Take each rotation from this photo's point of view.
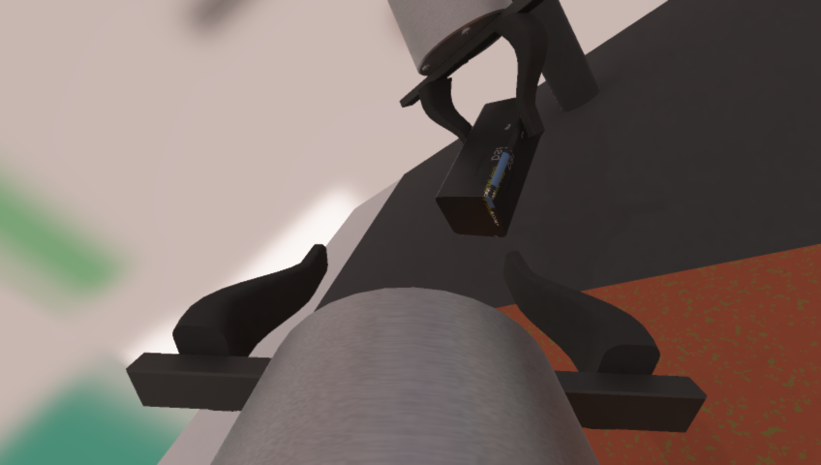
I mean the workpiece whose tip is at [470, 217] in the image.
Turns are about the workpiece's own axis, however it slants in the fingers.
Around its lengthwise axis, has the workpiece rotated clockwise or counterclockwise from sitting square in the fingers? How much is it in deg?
clockwise, 19°
